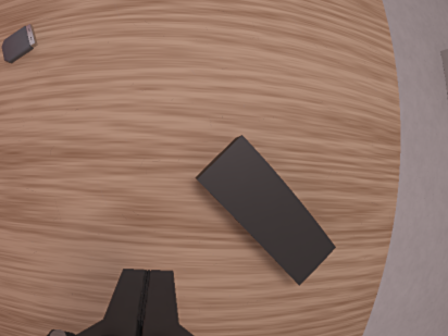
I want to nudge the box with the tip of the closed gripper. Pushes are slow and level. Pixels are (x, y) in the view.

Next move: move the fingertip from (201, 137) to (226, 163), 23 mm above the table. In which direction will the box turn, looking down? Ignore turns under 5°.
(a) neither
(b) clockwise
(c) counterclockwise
a
